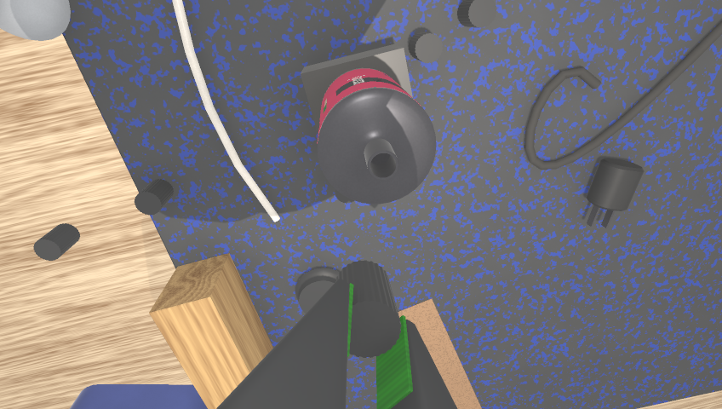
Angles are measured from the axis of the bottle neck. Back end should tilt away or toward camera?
away
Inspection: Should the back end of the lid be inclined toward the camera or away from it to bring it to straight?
The back end should be inclined 7° away from the camera.
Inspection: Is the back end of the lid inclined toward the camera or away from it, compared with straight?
The back end is inclined 7° toward the camera.
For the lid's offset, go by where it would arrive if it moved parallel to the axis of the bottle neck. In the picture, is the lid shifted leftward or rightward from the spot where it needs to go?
It's shifted leftward.
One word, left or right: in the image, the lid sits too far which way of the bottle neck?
left
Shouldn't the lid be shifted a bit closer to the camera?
Yes
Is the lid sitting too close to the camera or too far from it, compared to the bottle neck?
Too far
